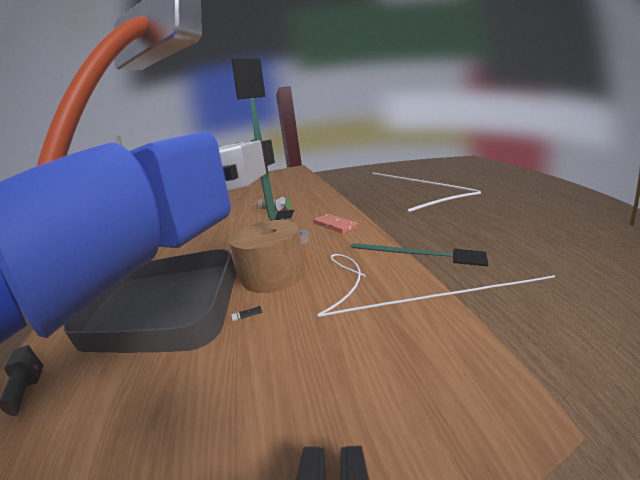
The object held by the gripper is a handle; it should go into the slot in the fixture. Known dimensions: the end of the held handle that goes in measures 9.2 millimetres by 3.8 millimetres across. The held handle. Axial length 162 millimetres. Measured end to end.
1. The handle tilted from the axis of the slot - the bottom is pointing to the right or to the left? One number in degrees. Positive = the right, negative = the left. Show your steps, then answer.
Bottom at [272, 219]
50 mm back along its center line: [263, 171]
If it were straight, that would be at [263, 171]
The difference has a component of 0.0 px to the left
At about 1.04 px/mm, that's 0.0 / 1.04 = 0.0 mm
Its upper end leans asin(0.0 / 50) = 0° that way
Final answer: 0

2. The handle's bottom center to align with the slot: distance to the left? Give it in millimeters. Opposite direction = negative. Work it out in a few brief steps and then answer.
Bottom at [272, 219], slot at [268, 231]
Gap along the axis ≈ 11.2 mm
Pushed straight in, it lands at [274, 230]
Its miss has a component of 6.7 px to the right
Scale that way ≈ 0.97 px/mm
Offset = 6.7 / 0.97 = 6.9 mm
Final answer: 6.9

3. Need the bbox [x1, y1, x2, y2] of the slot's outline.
[260, 229, 276, 234]

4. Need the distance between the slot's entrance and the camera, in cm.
27.6 cm

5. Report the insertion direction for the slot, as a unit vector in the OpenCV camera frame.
[0.13, 0.90, 0.41]

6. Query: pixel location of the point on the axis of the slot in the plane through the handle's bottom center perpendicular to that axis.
[266, 221]
